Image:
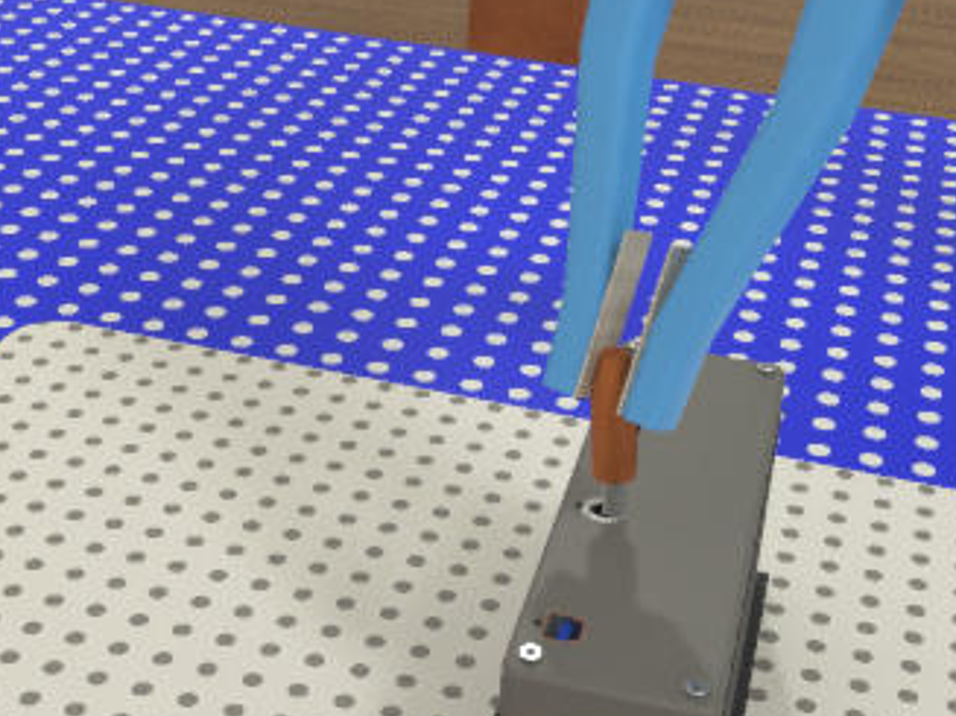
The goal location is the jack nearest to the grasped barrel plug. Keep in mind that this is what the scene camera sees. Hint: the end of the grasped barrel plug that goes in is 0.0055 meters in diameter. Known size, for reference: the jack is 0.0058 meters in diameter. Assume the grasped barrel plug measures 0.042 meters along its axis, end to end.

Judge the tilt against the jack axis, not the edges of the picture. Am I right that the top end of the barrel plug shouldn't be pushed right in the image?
No
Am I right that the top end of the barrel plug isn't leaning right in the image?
Yes
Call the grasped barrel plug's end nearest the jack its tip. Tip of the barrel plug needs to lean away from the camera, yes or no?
Yes
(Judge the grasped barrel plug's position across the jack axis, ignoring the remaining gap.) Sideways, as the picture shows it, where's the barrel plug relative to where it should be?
Too far right
